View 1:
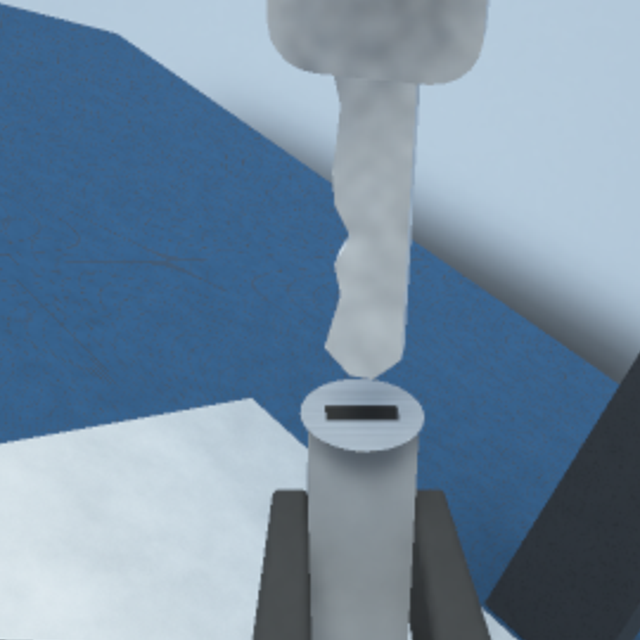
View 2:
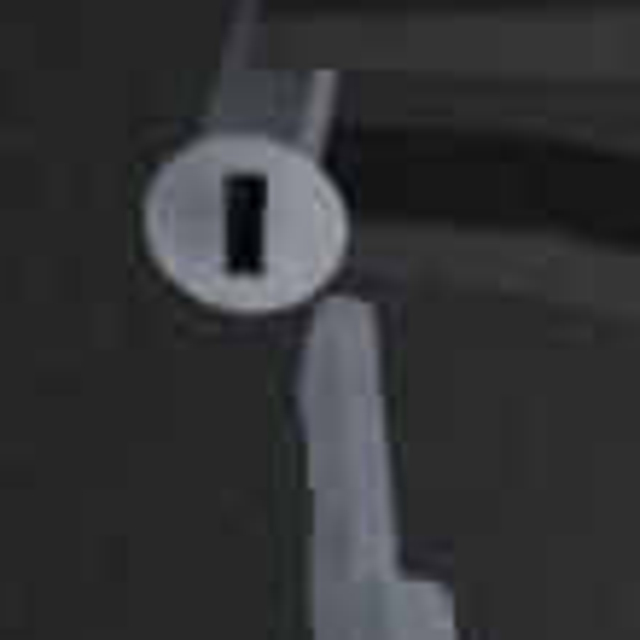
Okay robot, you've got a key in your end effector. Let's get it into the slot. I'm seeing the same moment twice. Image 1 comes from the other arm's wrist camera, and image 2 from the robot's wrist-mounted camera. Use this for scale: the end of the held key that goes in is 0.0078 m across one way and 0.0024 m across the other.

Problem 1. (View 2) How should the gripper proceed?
Swing the key's tail end 8 degrees left, pivoting on its leading end. Roll it 15 degrees counterclockwise, as seen from its tail end. Shift the key 7 mm left. Then push it straight in.
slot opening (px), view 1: (362, 413)
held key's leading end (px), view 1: (363, 369)
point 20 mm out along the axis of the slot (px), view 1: (366, 251)
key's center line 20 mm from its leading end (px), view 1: (369, 200)
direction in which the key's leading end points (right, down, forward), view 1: [0.01, 0.89, 0.46]
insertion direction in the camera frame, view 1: [0.00, 0.94, 0.34]
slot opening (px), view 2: (244, 224)
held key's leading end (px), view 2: (333, 323)
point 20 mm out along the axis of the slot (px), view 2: (202, 392)
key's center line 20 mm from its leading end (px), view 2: (346, 520)
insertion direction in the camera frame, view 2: [0.15, -0.39, 0.91]
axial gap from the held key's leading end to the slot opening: 10 mm
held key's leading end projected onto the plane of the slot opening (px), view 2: (347, 242)
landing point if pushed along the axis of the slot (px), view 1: (361, 452)
